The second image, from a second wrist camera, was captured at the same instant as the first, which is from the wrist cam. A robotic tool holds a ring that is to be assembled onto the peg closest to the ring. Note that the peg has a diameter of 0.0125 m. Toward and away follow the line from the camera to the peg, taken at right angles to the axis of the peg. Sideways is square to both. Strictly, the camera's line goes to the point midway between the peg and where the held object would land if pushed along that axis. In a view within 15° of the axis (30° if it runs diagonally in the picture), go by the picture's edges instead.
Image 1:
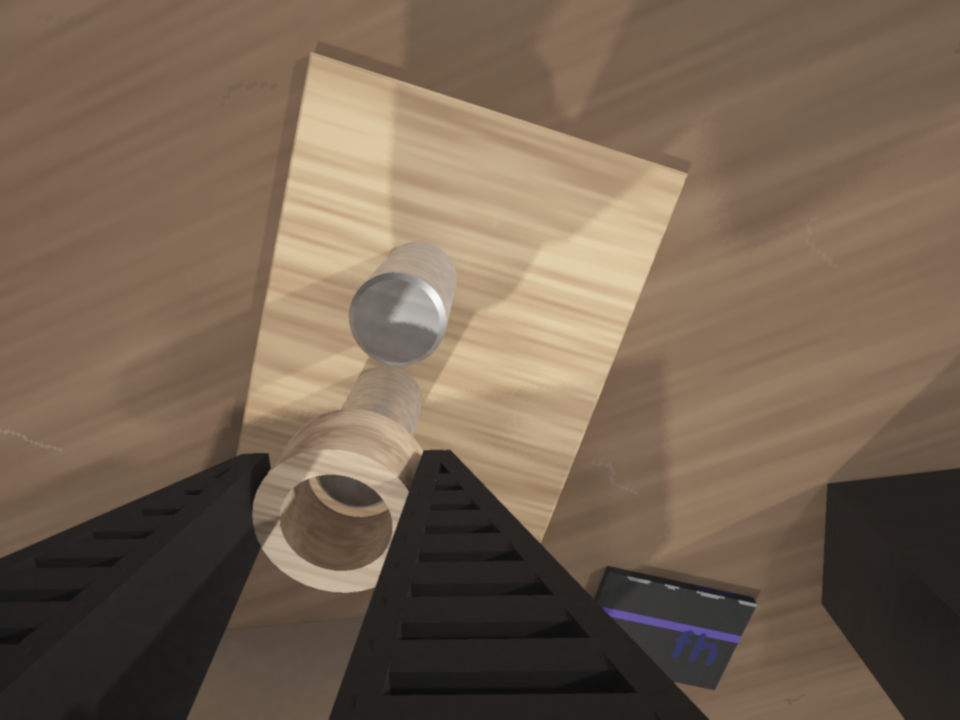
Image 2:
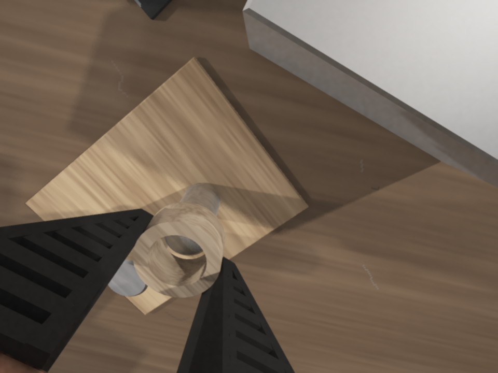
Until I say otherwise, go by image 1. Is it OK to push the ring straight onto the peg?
Yes. It's lined up and straight, so guide it straight on.
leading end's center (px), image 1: [356, 474]
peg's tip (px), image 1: [357, 472]
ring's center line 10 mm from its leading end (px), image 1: [339, 516]
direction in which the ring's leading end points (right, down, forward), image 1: [0.02, -0.34, 0.94]
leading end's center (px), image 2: [187, 236]
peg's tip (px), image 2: [186, 236]
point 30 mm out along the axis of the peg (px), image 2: [152, 319]
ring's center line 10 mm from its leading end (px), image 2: [178, 257]
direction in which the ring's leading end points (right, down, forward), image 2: [0.01, -0.34, 0.94]
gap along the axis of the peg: 0.000 m
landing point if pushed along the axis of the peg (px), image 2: [187, 236]
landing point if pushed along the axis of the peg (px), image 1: [356, 473]
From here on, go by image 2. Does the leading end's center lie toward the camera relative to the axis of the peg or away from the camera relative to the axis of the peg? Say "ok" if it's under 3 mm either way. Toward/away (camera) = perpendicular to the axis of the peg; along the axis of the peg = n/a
ok
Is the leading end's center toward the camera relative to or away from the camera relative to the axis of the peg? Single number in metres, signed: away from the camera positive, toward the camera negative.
0.000
